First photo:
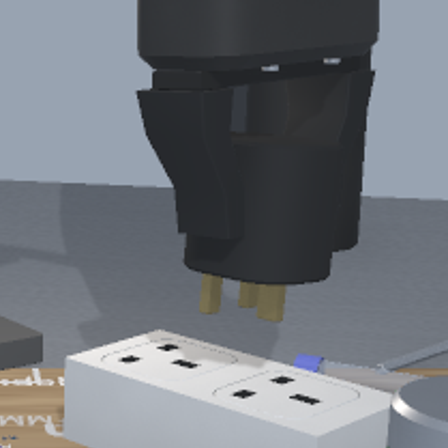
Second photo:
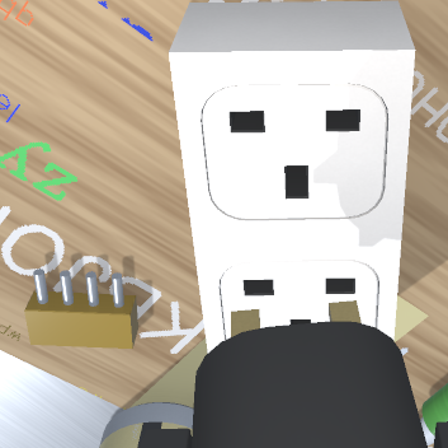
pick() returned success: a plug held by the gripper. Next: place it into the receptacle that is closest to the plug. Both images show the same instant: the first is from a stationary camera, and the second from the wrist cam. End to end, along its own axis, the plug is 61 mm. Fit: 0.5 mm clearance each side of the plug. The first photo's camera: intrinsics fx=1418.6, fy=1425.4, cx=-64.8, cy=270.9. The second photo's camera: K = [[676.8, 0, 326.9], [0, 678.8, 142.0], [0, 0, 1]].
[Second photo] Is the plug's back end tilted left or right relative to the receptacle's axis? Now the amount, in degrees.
5 degrees right

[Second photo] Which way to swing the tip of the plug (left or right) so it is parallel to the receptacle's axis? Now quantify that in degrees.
5 degrees right

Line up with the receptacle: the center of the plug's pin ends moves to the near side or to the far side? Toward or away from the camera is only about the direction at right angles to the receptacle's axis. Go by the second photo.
far side

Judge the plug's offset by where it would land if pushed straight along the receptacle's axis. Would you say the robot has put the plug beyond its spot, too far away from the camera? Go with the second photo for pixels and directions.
No

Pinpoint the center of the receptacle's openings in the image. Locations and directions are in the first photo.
[286, 393]

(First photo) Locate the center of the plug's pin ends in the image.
[251, 315]

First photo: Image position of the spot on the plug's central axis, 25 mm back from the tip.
[258, 243]

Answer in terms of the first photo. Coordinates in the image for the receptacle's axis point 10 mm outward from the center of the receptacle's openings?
[288, 365]

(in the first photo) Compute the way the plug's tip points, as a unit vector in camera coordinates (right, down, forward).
[-0.06, 0.98, 0.18]

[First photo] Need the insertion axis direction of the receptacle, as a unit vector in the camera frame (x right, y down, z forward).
[0.00, 0.97, 0.25]

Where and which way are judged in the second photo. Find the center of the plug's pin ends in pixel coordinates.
[295, 340]

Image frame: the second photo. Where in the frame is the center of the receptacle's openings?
[300, 312]

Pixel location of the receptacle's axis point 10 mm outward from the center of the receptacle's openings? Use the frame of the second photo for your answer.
[300, 340]

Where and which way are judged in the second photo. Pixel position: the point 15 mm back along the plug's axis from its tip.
[300, 393]

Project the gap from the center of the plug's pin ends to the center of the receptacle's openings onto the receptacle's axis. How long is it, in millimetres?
24 mm

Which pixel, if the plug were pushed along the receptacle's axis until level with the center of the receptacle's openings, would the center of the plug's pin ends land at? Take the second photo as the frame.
[296, 269]

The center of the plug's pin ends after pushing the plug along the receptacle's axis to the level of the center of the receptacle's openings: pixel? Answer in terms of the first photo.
[247, 383]
